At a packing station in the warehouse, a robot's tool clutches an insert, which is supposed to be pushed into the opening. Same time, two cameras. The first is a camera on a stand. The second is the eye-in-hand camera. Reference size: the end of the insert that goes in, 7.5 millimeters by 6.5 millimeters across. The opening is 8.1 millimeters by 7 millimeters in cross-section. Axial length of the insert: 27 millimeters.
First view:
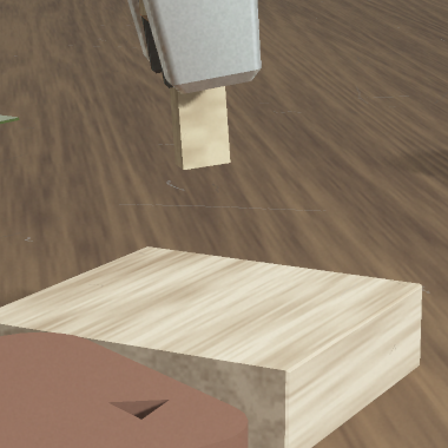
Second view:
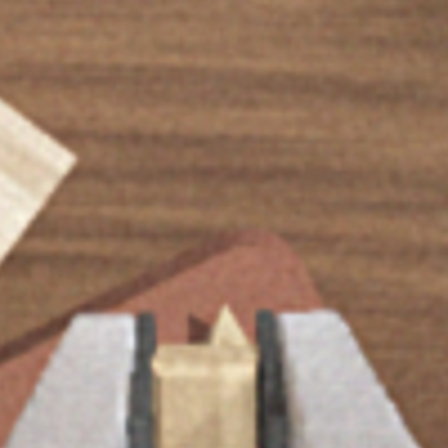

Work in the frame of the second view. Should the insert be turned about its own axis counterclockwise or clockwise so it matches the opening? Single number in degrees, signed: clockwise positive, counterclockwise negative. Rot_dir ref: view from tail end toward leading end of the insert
-26
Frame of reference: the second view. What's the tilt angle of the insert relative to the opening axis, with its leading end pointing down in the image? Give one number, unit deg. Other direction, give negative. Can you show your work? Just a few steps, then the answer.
Leading end at [225, 341]
20 mm back along its center line: [209, 395]
If it were straight, that would be at [228, 385]
The difference has a component of 11.1 px down in the image
At about 9.64 px/mm, that's 11.1 / 9.64 = 1.2 mm
Its tail end leans asin(1.2 / 20) = 3° that way, so its leading end points up in the image
Final answer: -3
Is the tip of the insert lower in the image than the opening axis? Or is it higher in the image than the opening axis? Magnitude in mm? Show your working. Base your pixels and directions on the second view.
Leading end at [225, 341], opening at [204, 341]
Gap along the axis ≈ 32.3 mm
Pushed straight in, it lands at [221, 290]
Its miss has a component of 51.6 px up in the image
Scale that way ≈ 7.25 px/mm
Offset = 51.6 / 7.25 = 7.1 mm
Final answer: Higher, 7.1 mm
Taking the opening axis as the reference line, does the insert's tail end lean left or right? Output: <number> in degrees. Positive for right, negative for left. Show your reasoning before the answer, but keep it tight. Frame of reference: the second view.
Leading end at [225, 341]
20 mm back along its center line: [209, 395]
If it were straight, that would be at [228, 385]
The difference has a component of 19.1 px left
At about 9.94 px/mm, that's 19.1 / 9.94 = 1.9 mm
Its tail end leans asin(1.9 / 20) = 5° that way, so its leading end points right
Final answer: -5
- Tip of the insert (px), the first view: [196, 165]
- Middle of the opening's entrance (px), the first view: [139, 407]
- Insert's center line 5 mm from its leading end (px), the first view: [193, 125]
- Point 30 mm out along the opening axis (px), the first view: [137, 181]
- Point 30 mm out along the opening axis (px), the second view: [204, 397]
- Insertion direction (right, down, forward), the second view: [0.01, -0.20, 0.98]
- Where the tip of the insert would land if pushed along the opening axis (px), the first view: [196, 409]
